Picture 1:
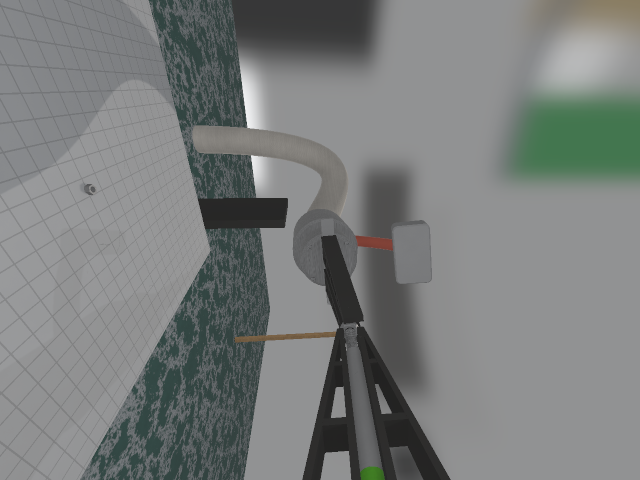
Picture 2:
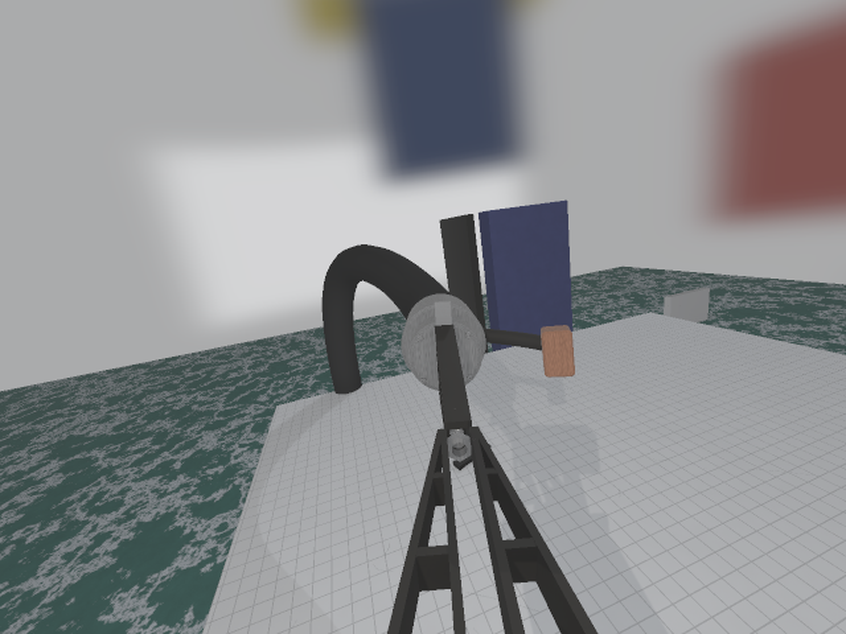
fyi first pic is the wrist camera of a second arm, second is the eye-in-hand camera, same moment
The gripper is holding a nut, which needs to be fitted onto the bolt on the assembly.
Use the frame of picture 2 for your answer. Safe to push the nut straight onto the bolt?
Yes. It's lined up and straight, so push it straight on.
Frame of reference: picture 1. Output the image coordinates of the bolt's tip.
(350, 332)
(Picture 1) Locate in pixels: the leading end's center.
(349, 332)
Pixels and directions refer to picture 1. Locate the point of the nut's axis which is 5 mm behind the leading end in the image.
(349, 327)
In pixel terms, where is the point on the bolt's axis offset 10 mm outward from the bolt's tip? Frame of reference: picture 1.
(348, 322)
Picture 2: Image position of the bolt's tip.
(458, 442)
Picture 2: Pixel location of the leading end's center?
(458, 443)
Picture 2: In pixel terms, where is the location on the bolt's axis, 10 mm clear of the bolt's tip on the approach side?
(460, 456)
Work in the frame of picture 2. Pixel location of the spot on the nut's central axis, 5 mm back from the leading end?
(459, 449)
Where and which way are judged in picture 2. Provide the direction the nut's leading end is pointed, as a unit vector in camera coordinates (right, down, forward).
[-0.04, -0.19, 0.98]
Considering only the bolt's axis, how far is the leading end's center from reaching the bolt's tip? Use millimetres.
0.4 mm
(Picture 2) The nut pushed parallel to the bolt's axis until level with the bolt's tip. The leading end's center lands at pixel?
(458, 442)
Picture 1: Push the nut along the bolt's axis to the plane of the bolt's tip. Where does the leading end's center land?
(350, 332)
